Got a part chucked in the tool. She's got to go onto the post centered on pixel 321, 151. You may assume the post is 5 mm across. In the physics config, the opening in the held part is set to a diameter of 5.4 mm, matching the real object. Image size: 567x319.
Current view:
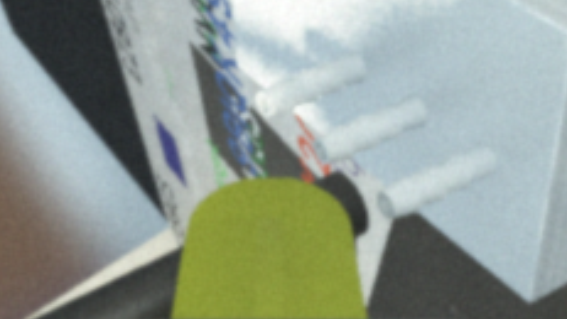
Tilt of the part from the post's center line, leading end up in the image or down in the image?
Up
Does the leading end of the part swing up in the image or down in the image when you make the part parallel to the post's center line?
Down
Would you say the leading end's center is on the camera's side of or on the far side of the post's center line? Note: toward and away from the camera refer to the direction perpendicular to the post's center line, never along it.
Camera's side
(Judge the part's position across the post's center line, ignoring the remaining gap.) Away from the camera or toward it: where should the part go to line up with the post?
Away from it
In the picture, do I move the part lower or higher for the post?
Move it higher in the picture.
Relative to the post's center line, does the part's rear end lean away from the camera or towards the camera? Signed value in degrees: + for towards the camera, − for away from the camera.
-6
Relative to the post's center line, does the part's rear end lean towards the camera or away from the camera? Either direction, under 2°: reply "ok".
Away
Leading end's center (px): x=350, y=201
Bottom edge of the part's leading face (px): x=366, y=233
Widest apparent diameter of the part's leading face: 70 px
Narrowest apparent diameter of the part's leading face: 26 px
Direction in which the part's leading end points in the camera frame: [0.86, -0.43, 0.27]
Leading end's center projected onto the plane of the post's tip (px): x=357, y=198
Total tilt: 6°
